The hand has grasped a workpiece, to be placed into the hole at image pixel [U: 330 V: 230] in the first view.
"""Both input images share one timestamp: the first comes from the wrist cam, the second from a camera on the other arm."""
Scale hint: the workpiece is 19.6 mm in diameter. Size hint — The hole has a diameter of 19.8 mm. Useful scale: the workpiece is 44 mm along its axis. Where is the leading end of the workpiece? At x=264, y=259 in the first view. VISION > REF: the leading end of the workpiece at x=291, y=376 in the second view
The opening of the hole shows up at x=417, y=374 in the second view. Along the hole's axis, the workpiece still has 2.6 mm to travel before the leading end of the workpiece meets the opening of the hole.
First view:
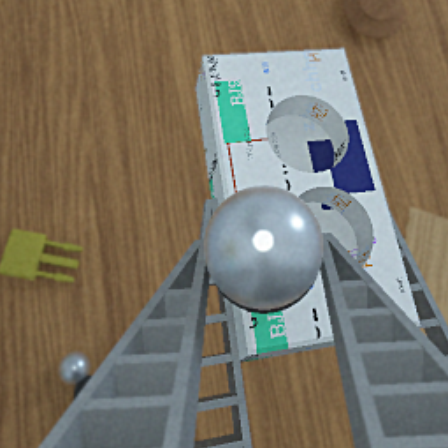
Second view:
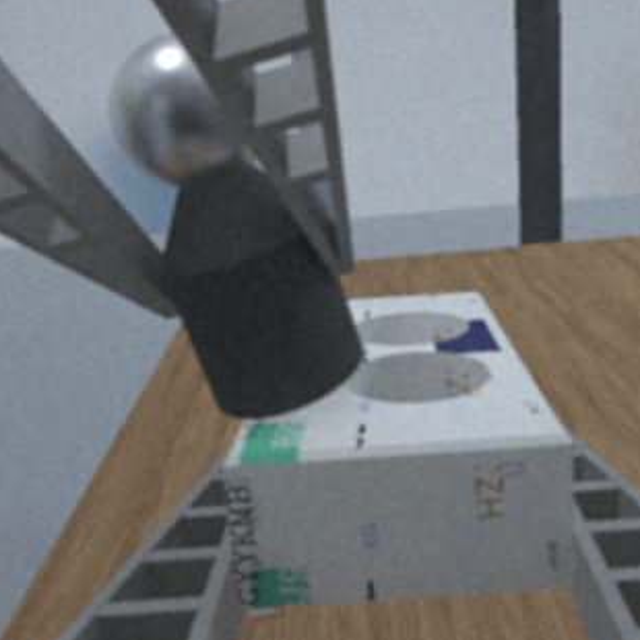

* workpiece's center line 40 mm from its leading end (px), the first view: x=263, y=242
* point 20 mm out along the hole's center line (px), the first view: x=361, y=200
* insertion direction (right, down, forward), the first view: [-0.19, 0.48, 0.86]
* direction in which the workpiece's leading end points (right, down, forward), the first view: [0.02, 0.32, 0.95]
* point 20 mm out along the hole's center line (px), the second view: x=408, y=228
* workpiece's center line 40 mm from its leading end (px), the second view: x=174, y=67
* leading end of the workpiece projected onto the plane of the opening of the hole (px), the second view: x=293, y=395
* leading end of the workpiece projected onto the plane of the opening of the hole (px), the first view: x=261, y=262

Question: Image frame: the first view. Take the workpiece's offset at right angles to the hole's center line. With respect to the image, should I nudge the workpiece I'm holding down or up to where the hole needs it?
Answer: up

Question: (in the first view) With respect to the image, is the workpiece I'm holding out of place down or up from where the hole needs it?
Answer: down

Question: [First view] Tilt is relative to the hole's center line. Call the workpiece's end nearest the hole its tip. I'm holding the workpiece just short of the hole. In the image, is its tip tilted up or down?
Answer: Up

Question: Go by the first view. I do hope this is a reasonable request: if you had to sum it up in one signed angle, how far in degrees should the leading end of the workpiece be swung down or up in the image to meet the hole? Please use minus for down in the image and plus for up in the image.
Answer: -10°

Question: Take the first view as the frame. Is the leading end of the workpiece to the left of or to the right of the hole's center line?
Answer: left

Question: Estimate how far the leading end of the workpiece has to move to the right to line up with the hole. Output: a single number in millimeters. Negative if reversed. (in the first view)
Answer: 15

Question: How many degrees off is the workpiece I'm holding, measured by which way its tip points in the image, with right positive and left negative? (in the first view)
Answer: 11°

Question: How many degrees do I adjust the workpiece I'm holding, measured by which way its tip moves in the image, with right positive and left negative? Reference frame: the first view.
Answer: -11°

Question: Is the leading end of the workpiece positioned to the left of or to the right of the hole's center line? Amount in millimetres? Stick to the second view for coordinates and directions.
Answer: left, 16 mm

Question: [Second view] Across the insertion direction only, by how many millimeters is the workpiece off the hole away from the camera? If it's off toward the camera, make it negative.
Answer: -4 mm

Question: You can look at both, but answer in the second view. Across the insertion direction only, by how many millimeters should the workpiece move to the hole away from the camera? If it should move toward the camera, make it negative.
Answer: +4 mm
